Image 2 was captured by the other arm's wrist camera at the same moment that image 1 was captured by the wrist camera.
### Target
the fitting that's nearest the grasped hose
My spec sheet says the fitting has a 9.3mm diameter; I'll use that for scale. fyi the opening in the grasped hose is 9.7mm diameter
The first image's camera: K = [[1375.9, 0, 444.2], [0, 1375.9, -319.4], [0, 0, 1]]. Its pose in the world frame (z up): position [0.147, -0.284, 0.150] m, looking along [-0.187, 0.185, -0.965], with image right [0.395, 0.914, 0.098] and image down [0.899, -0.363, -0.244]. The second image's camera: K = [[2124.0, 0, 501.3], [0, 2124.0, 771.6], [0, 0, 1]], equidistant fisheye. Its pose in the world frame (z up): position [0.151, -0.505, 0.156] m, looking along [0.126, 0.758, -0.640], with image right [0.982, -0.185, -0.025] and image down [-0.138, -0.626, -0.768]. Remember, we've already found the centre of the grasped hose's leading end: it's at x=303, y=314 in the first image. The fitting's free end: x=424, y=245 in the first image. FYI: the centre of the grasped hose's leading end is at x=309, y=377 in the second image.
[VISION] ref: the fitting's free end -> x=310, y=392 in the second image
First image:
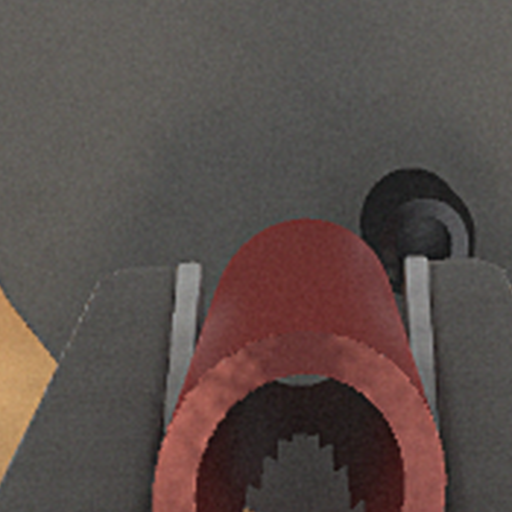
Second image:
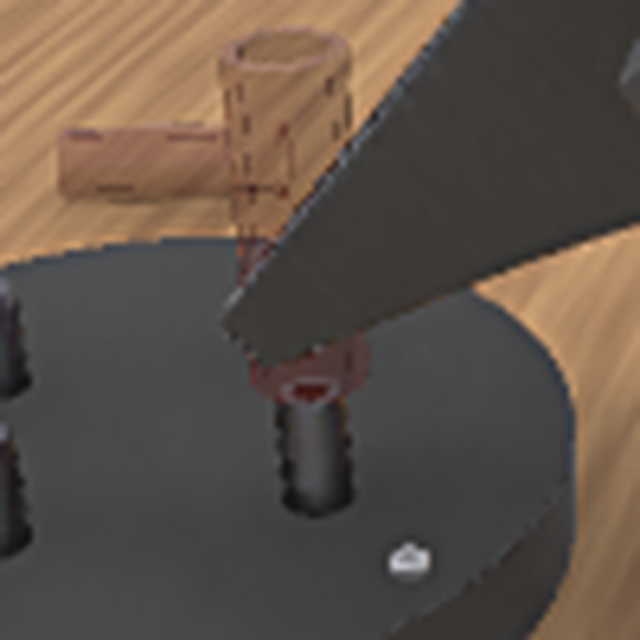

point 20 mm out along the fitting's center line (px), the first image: x=449, y=291
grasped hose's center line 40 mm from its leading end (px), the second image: x=283, y=48
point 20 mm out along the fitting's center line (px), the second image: x=297, y=242
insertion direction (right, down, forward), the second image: [0.03, 0.77, 0.64]
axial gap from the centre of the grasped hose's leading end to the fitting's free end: 7.7 mm
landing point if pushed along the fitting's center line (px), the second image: x=314, y=435
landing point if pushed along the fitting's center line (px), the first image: x=303, y=294
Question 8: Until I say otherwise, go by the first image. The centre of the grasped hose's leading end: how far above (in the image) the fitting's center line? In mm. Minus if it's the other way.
-3.5
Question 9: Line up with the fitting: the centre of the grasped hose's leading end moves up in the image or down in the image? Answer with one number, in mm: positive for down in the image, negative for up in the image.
-3.5
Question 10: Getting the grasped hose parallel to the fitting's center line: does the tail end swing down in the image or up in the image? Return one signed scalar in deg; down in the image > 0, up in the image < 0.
0
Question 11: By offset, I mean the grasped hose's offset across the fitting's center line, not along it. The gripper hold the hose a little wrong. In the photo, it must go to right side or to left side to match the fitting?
Right side
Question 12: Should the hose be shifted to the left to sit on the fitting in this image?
No
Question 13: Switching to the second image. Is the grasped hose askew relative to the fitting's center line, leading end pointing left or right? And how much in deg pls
0°
